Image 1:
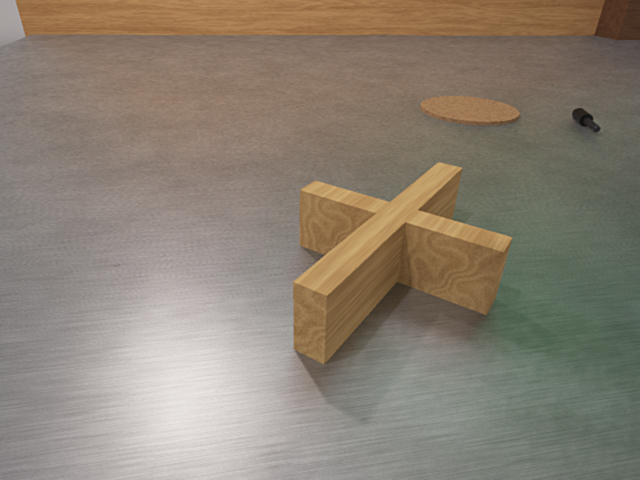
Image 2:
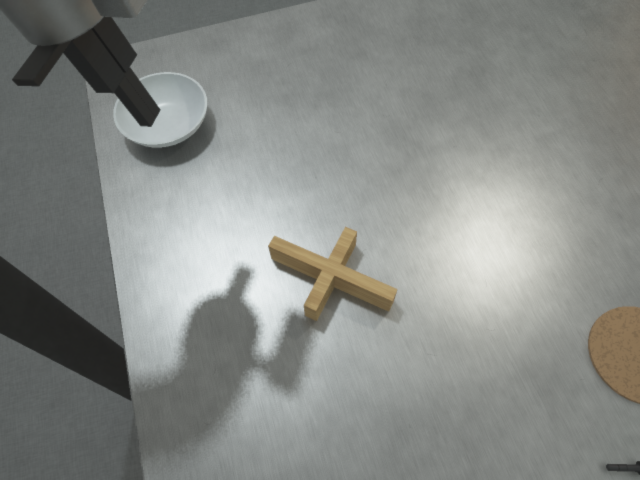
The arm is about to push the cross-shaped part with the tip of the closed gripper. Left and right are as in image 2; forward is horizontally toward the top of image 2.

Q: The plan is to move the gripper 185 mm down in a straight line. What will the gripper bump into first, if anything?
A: Nothing
